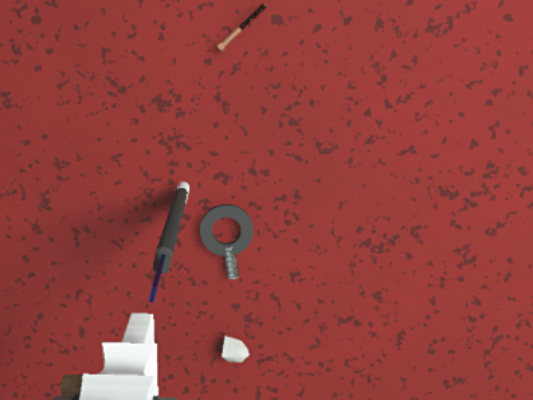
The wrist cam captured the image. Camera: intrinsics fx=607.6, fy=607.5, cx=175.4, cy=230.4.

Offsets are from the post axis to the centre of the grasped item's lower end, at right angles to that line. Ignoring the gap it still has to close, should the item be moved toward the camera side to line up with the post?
No

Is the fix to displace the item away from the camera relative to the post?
Yes

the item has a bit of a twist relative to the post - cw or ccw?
ccw

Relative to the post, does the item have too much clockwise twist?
No.
